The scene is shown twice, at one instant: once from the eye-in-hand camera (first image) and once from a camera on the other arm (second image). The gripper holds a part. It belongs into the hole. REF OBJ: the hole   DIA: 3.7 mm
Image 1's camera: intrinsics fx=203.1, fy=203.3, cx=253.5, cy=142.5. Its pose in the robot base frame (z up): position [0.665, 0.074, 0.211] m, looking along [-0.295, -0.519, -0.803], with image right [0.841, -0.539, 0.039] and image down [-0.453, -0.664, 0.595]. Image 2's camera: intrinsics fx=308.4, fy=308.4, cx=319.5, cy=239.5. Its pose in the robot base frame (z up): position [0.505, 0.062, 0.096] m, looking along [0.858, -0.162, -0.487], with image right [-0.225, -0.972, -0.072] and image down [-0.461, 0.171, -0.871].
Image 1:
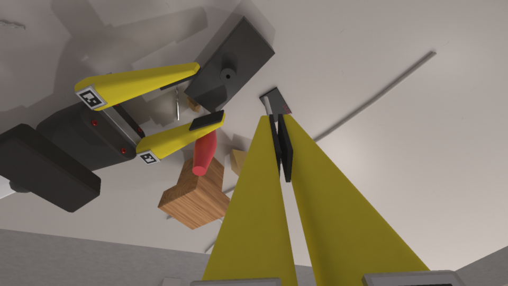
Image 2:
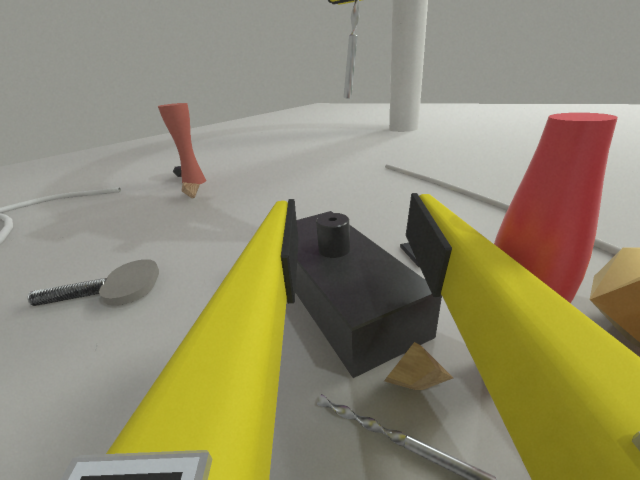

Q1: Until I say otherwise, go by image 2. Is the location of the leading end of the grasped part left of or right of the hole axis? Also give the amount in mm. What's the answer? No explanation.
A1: Right, 8.4 mm

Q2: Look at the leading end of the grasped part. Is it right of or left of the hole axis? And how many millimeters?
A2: Right, 8.4 mm

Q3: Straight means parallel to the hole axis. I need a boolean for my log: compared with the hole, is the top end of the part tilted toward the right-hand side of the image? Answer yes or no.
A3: yes

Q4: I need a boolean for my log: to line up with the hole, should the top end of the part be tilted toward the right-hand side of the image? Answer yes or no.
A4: no

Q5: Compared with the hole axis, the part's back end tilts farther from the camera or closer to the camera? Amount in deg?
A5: Farther, 1 degree

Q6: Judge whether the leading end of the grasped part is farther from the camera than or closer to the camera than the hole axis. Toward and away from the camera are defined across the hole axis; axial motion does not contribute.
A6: Farther

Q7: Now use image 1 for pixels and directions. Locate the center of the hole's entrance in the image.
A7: (228, 76)

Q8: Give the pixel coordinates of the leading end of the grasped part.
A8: (265, 98)

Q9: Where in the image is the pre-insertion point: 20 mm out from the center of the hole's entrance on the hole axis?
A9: (226, 85)

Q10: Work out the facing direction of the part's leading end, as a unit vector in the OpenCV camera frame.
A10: [-0.10, -0.69, 0.72]

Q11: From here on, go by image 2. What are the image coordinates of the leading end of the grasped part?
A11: (347, 98)

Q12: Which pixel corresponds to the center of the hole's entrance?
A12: (332, 219)

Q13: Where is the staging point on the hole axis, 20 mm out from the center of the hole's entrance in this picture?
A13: (329, 173)

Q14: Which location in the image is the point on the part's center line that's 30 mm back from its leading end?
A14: (355, 12)

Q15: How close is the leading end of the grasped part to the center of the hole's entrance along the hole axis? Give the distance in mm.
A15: 44.3 mm

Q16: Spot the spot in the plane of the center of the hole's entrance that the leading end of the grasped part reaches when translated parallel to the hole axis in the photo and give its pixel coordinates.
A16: (349, 195)

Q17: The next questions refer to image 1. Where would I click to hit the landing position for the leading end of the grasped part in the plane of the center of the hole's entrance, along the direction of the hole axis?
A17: (261, 76)

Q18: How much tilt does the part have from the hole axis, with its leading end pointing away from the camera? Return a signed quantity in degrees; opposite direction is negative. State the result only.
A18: -7
